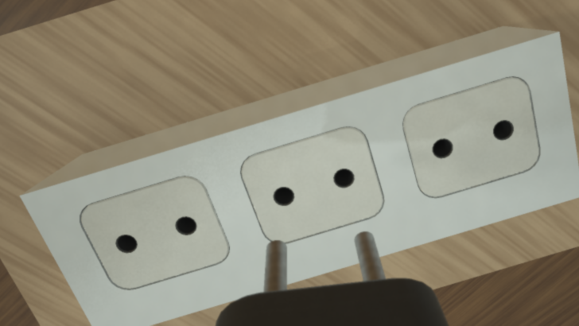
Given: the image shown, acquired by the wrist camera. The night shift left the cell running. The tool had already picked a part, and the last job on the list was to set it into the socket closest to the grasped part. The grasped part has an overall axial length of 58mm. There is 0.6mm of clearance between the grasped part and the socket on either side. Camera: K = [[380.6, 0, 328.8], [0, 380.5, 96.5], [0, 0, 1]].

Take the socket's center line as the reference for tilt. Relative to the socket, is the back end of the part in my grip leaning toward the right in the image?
Yes

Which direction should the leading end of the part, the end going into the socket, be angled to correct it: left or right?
right

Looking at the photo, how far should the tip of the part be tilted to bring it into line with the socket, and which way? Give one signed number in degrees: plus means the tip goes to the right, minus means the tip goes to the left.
2°

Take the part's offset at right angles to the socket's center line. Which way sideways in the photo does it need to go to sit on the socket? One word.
left

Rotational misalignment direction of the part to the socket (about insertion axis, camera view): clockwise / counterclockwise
clockwise

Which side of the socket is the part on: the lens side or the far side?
the lens side

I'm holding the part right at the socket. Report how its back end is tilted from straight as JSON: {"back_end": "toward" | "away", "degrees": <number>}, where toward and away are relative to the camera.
{"back_end": "away", "degrees": 9}

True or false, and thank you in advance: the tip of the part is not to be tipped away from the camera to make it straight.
False
